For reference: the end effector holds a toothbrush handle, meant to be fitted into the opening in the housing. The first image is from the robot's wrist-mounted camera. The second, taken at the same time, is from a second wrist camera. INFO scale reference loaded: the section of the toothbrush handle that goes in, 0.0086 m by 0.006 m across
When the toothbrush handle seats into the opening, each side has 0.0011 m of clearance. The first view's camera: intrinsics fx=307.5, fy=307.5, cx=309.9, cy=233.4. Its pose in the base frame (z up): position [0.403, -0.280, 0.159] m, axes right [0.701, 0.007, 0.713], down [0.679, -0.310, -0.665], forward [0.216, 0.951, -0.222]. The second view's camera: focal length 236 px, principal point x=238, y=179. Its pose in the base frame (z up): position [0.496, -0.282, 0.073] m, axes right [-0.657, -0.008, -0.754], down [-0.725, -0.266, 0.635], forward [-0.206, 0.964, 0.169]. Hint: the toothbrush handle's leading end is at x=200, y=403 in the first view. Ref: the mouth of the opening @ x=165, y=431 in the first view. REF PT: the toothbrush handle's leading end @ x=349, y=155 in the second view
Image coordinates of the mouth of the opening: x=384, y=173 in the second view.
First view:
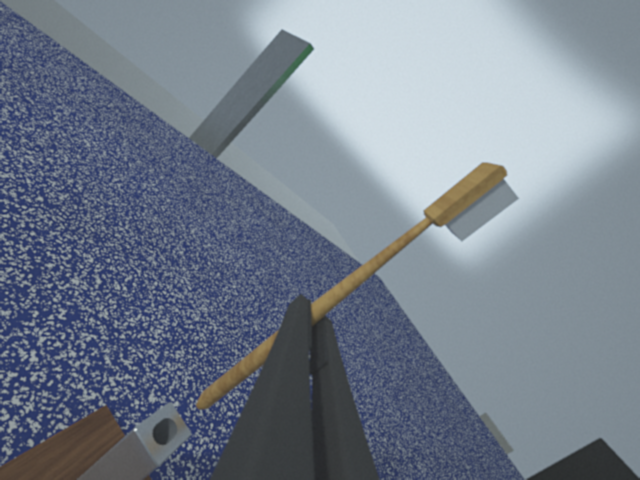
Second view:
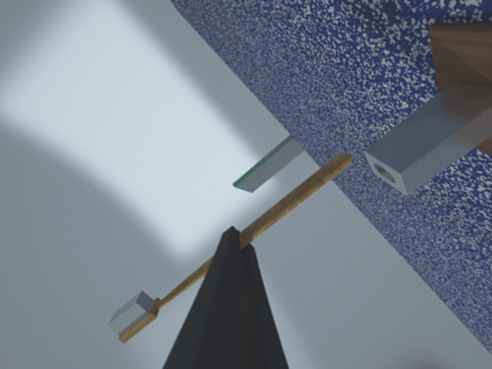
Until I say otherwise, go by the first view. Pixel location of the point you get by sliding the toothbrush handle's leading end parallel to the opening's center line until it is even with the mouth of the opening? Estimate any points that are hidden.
x=196, y=406
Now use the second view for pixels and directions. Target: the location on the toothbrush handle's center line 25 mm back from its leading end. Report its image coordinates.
x=305, y=189
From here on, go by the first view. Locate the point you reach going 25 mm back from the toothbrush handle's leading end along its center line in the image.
x=238, y=373
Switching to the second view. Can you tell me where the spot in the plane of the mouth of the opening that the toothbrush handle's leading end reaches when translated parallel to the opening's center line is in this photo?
x=353, y=151
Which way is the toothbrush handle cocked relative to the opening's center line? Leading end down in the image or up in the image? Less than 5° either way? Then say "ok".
ok
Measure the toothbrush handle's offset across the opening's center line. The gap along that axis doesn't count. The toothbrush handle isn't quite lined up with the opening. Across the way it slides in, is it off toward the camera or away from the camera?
away
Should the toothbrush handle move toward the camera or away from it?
toward
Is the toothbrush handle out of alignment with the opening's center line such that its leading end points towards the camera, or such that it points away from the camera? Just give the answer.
away
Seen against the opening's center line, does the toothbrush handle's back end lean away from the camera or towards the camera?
towards
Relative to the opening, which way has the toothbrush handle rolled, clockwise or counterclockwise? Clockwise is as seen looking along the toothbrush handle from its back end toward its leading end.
counterclockwise
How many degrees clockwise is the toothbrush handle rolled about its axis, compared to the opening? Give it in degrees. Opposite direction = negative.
-23
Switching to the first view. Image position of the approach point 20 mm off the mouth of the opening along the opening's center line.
x=198, y=402
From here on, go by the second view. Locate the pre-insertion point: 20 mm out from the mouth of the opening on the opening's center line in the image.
x=342, y=204
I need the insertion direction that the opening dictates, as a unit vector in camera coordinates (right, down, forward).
[0.75, -0.64, -0.17]
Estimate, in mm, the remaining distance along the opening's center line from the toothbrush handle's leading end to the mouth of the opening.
2.4 mm
